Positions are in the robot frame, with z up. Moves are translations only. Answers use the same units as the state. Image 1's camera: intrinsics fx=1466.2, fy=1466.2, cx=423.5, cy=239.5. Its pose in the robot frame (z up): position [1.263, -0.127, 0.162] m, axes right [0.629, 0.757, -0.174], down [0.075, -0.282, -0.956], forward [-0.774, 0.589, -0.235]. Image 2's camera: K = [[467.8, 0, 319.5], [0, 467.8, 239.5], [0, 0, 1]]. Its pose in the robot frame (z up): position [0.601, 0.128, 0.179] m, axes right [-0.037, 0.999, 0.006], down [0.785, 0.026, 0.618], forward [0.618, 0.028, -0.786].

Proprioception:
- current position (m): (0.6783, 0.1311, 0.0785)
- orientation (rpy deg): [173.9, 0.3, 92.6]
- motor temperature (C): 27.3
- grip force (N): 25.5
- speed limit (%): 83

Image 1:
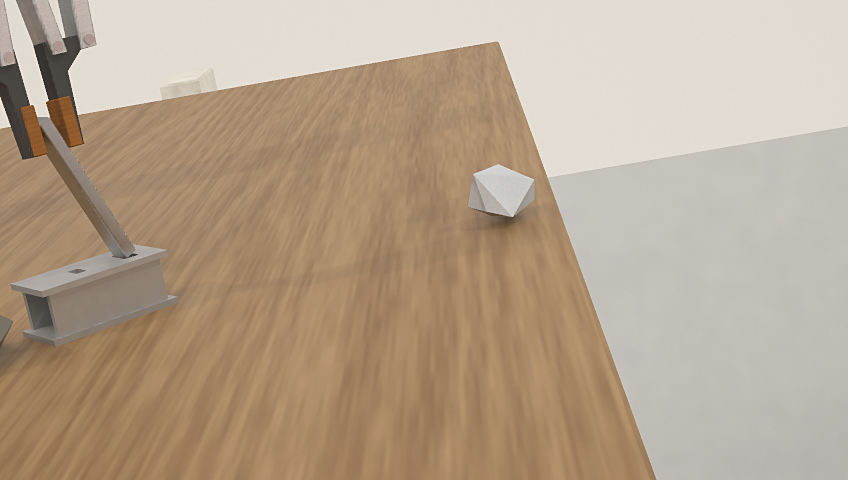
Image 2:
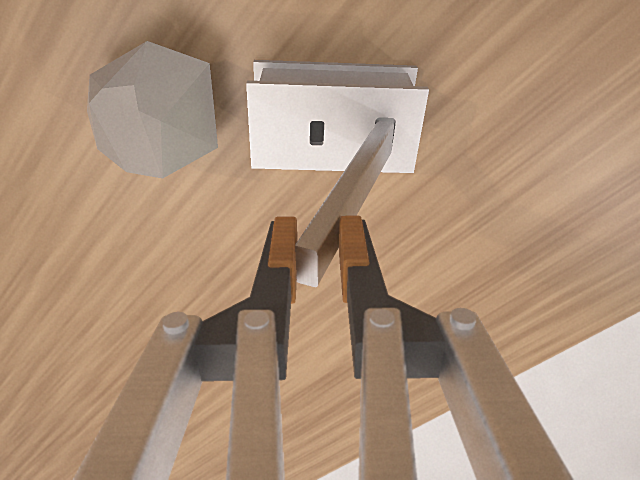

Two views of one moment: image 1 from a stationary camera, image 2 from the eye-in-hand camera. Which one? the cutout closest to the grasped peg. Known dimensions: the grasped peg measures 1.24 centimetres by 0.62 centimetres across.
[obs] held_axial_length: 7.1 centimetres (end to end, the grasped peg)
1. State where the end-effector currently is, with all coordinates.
(0.6783, 0.1311, 0.0785)
